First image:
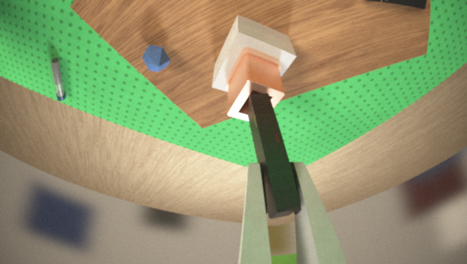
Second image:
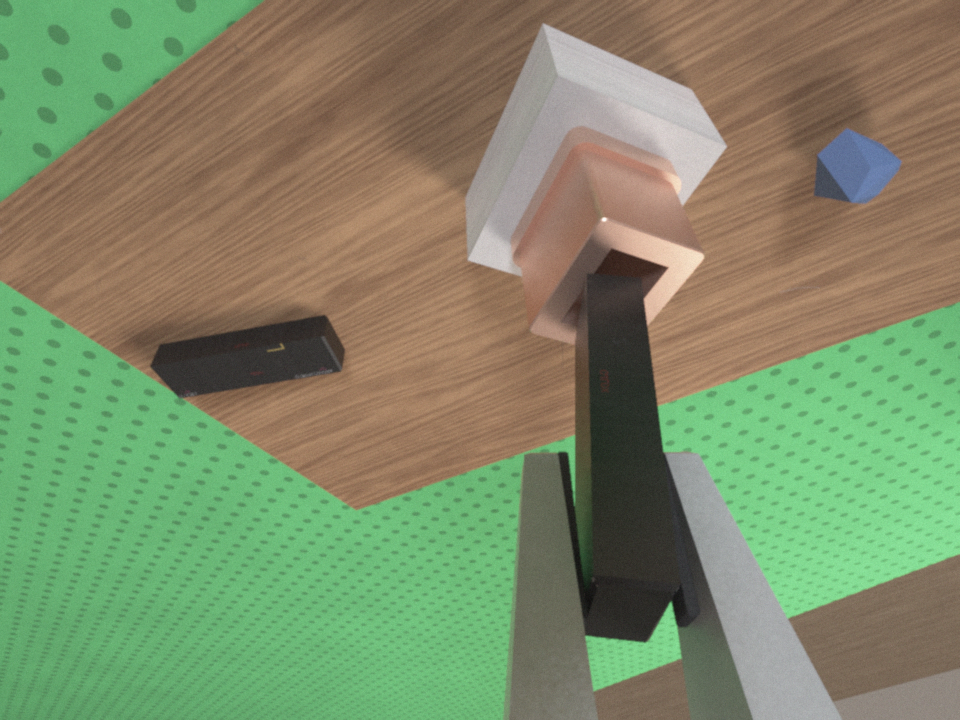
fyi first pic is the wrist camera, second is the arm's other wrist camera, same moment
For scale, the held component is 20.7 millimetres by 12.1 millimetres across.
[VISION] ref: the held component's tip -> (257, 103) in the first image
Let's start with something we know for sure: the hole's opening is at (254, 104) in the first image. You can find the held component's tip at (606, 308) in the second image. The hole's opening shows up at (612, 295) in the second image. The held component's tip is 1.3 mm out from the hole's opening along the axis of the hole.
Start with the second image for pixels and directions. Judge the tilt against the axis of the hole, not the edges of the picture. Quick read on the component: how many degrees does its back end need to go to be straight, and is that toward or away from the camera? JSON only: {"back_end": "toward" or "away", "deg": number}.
{"back_end": "away", "deg": 5}
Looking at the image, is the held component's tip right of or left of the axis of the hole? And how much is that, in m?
Left, 0.002 m
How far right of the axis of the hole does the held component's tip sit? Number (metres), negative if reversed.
-0.002
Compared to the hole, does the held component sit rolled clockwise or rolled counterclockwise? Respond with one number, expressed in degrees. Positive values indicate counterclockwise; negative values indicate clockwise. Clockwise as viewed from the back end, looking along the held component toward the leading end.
22
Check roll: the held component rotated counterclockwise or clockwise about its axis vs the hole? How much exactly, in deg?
Counterclockwise, 22°
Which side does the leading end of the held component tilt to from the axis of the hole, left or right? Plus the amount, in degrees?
Right, 7°
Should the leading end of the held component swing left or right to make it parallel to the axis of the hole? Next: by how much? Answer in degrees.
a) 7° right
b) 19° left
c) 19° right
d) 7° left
d
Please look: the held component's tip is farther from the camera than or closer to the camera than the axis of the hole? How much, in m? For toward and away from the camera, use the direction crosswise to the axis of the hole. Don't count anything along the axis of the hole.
Farther, 0.002 m
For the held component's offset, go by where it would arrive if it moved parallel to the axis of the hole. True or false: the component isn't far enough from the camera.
False
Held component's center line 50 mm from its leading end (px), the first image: (275, 174)
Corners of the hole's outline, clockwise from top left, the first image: (252, 89), (273, 96), (256, 117), (237, 112)
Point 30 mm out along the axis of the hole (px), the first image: (257, 142)
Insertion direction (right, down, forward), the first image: [0.01, -0.82, 0.58]
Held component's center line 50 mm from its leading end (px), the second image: (616, 489)
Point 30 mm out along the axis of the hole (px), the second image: (640, 395)
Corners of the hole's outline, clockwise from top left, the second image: (611, 248), (669, 267), (613, 337), (560, 322)
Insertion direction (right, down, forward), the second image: [-0.04, -0.74, 0.67]
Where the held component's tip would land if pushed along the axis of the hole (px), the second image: (605, 304)
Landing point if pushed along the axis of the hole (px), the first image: (257, 102)
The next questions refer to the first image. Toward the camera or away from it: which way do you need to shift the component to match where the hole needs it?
Away
